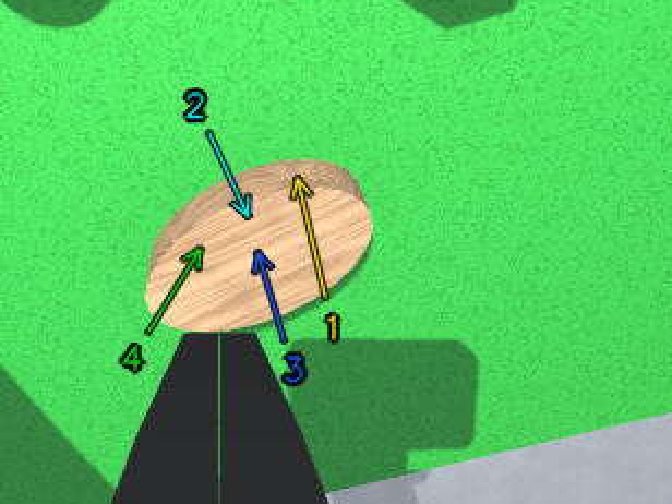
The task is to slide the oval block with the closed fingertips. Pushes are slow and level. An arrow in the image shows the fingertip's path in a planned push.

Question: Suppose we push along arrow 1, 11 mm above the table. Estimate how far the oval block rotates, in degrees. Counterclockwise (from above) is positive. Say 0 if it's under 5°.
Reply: 48
